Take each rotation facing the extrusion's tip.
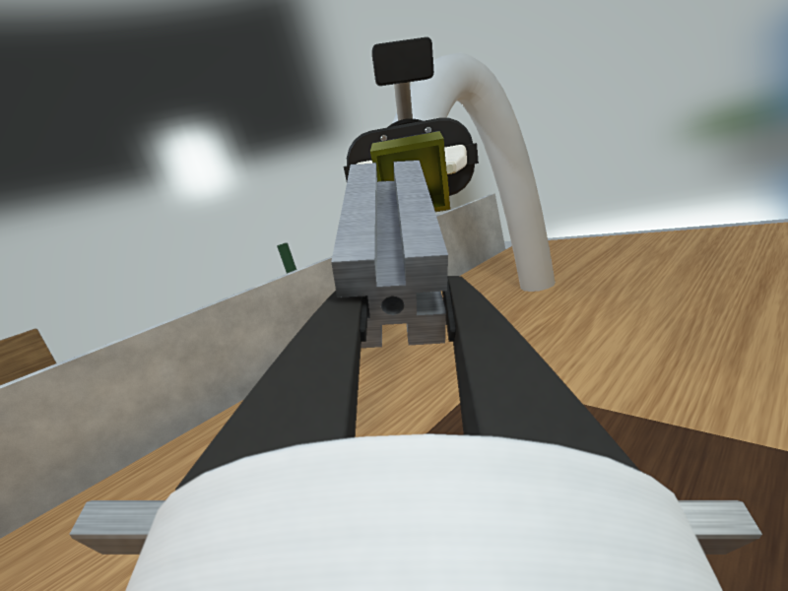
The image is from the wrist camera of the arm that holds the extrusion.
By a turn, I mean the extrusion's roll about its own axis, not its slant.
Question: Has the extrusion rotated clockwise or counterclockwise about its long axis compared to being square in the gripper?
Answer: clockwise

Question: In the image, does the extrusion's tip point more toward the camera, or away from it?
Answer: away

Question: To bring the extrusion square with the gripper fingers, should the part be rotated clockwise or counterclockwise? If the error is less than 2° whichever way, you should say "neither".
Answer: counterclockwise
